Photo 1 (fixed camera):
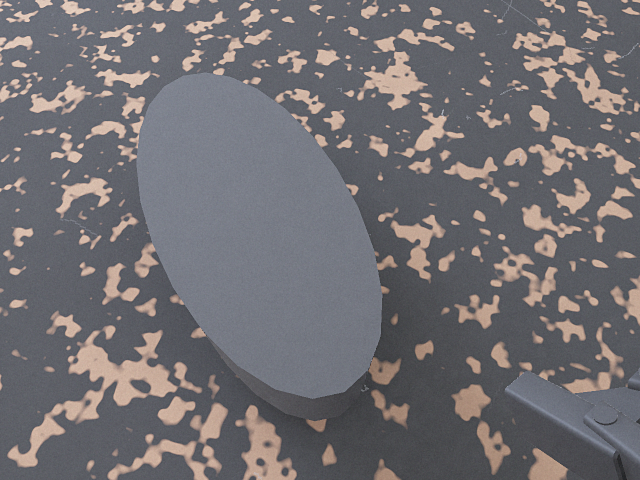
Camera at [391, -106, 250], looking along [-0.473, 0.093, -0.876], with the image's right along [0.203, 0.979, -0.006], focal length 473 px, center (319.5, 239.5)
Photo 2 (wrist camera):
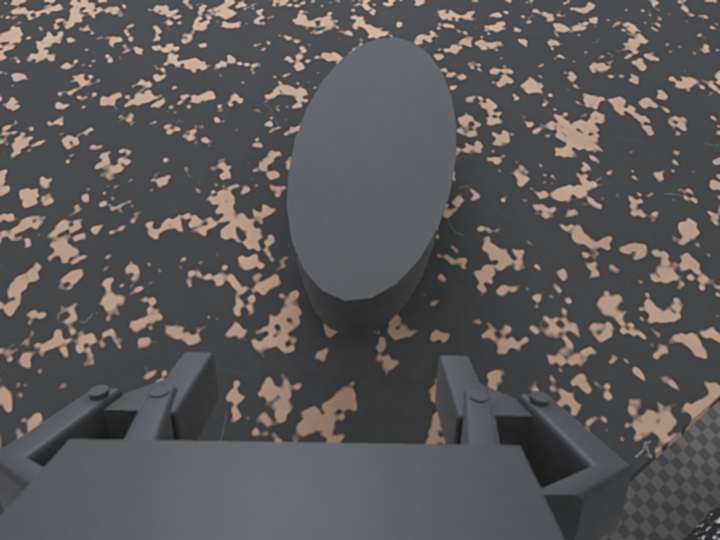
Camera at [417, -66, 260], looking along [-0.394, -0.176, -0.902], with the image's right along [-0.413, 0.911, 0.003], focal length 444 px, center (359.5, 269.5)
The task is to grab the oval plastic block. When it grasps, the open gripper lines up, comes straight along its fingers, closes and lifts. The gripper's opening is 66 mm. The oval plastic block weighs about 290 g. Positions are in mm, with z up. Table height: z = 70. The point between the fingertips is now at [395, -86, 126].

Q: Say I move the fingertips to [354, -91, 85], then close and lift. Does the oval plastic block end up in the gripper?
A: No

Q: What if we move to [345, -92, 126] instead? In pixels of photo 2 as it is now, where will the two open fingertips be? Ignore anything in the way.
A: [279, 238] and [469, 240]

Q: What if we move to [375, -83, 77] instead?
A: [284, 360] and [443, 362]
